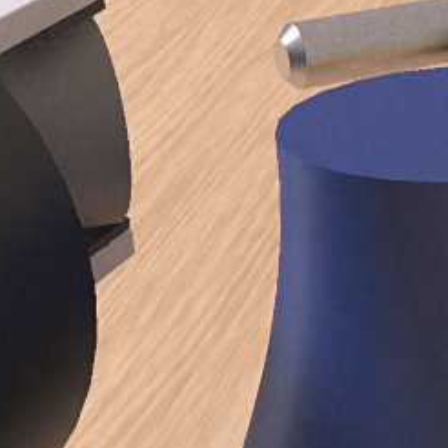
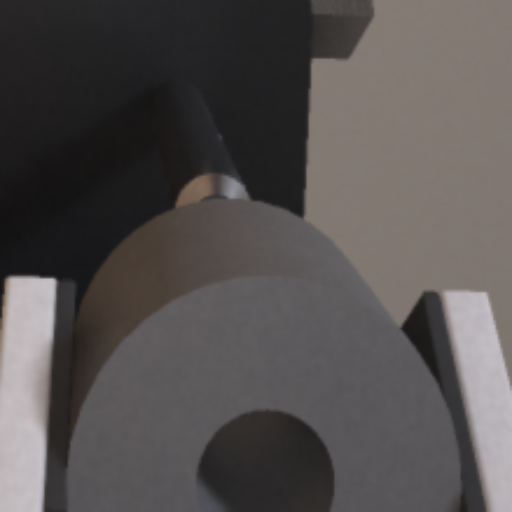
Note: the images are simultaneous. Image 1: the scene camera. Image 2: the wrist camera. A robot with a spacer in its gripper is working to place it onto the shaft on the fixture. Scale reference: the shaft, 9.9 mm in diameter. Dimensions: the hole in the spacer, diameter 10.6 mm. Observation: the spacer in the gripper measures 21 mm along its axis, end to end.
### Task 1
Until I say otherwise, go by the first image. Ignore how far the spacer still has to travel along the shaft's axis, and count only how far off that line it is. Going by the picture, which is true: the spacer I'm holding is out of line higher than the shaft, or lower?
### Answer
lower
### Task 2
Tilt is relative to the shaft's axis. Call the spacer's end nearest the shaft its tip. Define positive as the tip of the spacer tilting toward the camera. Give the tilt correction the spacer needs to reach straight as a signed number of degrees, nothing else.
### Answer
-3
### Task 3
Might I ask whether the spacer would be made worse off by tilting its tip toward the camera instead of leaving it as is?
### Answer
Yes
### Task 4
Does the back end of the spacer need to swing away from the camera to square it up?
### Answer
No
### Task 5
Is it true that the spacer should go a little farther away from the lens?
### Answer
Yes
